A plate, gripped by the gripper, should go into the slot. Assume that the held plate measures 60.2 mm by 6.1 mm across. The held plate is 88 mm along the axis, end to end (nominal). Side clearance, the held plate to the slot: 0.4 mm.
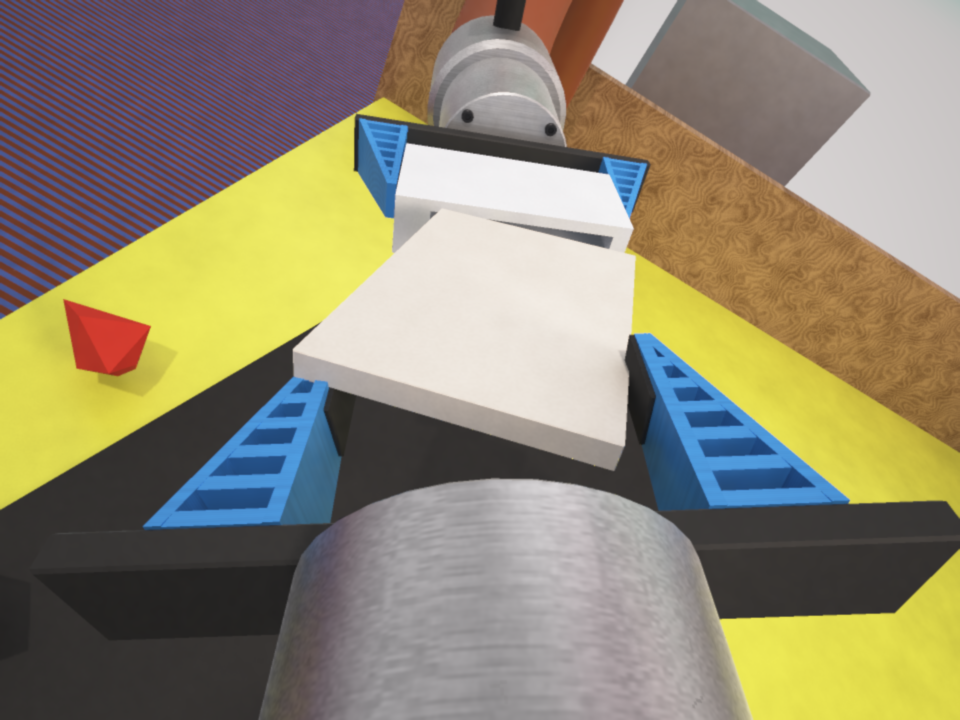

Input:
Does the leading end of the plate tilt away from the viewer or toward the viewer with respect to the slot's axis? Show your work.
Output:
Leading end at (534, 240)
50 mm back along its center line: (498, 313)
If it were straight, that would be at (553, 347)
The difference has a component of 35.7 px toward the viewer
At about 3.31 px/mm, that's 35.7 / 3.31 = 10.8 mm
Its tail end leans asin(10.8 / 50) = 12° that way, so its leading end points away from the viewer
Answer: Away
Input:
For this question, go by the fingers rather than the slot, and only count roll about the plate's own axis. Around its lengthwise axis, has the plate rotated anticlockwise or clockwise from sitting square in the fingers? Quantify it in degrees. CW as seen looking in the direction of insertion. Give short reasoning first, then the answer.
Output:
Across its leading end, its midline runs from (441, 217) to (632, 265)
Square in the fingers, that would run from (440, 236) to (636, 245)
So it's rolled about 12° clockwise
Answer: 12° clockwise
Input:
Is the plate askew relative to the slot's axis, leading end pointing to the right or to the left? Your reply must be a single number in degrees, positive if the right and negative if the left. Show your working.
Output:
Leading end at (534, 240)
50 mm back along its center line: (498, 313)
If it were straight, that would be at (553, 347)
The difference has a component of 48.6 px to the left
At about 4.28 px/mm, that's 48.6 / 4.28 = 11.4 mm
Its tail end leans asin(11.4 / 50) = 13° that way, so its leading end points to the right
Answer: +13
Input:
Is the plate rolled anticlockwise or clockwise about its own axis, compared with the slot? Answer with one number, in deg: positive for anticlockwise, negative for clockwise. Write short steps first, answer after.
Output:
Across its leading end, its midline runs from (441, 217) to (632, 265)
Matched to the slot, that would run from (441, 215) to (631, 266)
So it's rolled about 1° anticlockwise
Answer: +1
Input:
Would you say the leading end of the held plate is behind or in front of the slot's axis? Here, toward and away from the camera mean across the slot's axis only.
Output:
In front
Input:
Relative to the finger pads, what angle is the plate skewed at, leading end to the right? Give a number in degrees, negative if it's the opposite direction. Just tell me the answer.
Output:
+15
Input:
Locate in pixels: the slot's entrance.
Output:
(521, 233)
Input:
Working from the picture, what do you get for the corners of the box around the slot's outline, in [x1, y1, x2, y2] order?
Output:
[428, 211, 613, 254]
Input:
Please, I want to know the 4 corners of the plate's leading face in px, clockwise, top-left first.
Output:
(442, 208), (635, 255), (629, 274), (439, 226)
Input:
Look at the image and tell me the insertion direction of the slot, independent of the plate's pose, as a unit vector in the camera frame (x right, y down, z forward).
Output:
[-0.02, -0.67, 0.75]
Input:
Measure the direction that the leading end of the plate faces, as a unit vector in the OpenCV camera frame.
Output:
[0.25, -0.51, 0.82]
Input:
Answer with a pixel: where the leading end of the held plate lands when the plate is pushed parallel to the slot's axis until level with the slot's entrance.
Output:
(530, 219)
